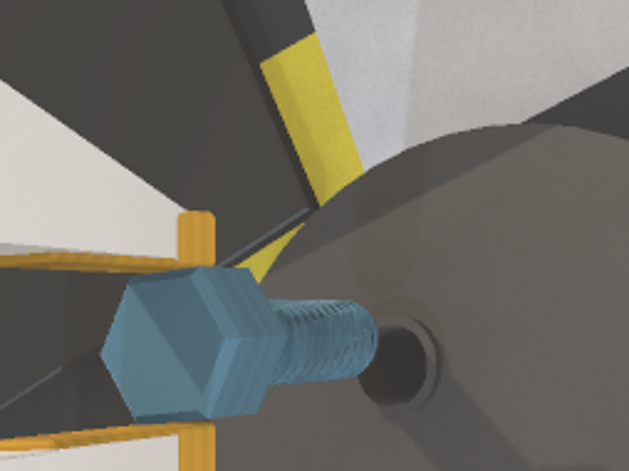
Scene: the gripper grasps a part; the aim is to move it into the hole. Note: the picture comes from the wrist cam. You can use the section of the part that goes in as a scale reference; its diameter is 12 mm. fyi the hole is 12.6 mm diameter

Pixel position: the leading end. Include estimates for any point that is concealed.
(346, 339)
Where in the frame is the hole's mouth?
(391, 365)
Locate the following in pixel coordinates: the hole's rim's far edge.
(356, 367)
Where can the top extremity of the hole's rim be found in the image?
(390, 324)
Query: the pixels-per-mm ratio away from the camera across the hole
5.6
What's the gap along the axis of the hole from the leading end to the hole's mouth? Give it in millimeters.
5 mm
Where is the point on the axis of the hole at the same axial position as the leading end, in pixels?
(373, 367)
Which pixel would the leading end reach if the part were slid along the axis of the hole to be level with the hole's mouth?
(365, 338)
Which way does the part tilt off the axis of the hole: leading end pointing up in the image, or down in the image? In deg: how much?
0°
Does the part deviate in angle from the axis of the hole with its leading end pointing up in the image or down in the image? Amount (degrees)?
0°
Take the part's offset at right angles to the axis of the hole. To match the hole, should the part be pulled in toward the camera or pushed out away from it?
Pulled in
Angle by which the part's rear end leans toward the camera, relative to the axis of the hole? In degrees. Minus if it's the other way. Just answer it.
0
